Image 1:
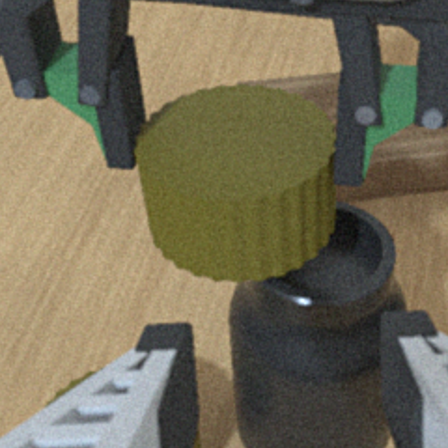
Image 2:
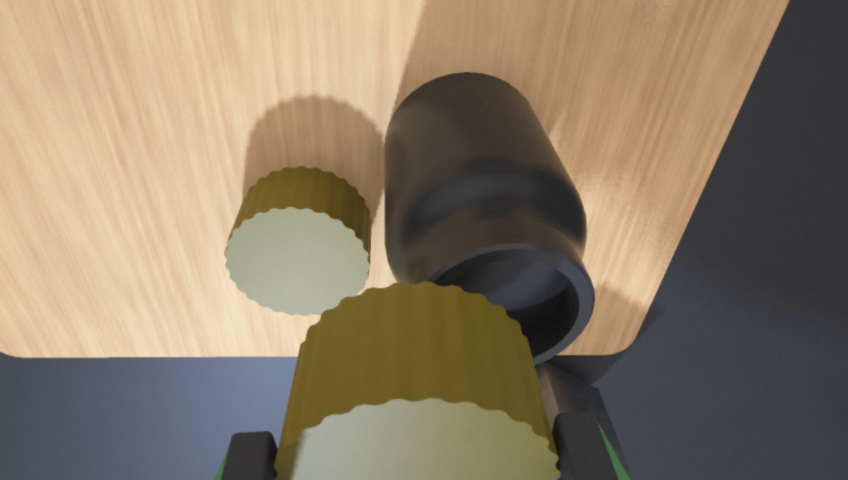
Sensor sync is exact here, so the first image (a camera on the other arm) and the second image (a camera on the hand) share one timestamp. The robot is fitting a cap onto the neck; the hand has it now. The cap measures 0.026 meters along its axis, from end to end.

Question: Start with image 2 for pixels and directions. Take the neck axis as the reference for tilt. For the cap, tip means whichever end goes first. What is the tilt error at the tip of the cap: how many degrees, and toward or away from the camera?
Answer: 2° away from the camera

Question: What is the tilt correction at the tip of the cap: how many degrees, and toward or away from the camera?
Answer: 2° toward the camera

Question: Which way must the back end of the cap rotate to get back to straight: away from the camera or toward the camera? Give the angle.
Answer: Away from the camera, 2°

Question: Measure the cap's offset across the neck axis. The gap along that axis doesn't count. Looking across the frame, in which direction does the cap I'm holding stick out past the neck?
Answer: To the left.
